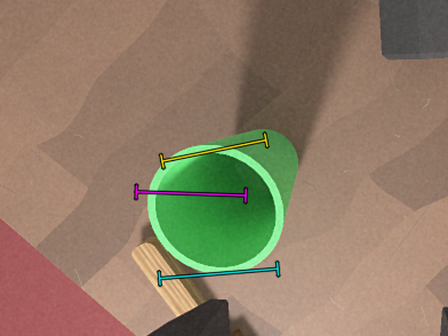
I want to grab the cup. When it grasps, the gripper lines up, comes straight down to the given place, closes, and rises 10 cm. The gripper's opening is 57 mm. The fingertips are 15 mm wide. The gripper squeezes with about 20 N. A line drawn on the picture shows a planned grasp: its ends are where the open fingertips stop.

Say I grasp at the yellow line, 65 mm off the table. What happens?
A finger hits the cup on the way in.
